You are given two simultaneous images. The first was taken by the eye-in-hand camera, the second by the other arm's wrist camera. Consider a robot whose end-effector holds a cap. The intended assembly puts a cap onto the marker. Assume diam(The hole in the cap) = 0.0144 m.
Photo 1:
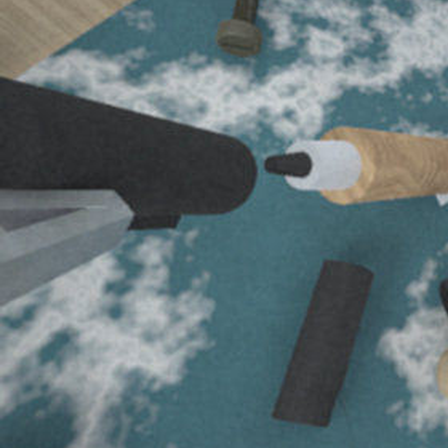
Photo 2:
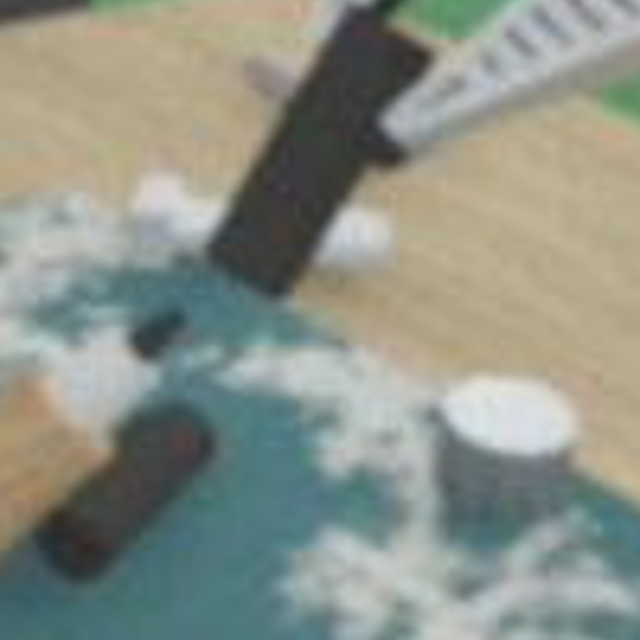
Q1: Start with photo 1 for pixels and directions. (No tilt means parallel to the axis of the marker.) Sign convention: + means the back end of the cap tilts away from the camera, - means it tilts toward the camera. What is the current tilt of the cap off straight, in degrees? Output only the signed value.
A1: -18

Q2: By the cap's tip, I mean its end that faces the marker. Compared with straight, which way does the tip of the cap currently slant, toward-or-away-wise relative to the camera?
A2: Away from the camera

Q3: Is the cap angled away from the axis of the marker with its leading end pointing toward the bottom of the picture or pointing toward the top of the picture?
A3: Down

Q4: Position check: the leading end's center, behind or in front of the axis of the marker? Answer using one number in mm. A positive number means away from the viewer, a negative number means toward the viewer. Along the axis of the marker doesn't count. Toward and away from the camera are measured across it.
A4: +2.0

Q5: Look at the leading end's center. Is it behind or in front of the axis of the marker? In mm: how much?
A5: Behind, 2.0 mm
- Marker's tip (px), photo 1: (270, 164)
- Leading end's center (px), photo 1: (218, 174)
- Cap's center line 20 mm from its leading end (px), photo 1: (147, 165)
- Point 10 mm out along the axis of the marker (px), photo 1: (232, 164)
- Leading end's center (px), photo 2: (244, 274)
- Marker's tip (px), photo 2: (181, 312)
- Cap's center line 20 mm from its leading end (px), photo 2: (307, 170)
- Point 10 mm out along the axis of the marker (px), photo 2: (227, 272)
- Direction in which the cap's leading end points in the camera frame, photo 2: [-0.49, 0.81, 0.32]
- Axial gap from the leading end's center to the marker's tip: 11.6 mm
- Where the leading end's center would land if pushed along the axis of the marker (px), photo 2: (191, 320)
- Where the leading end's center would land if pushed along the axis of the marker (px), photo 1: (263, 173)
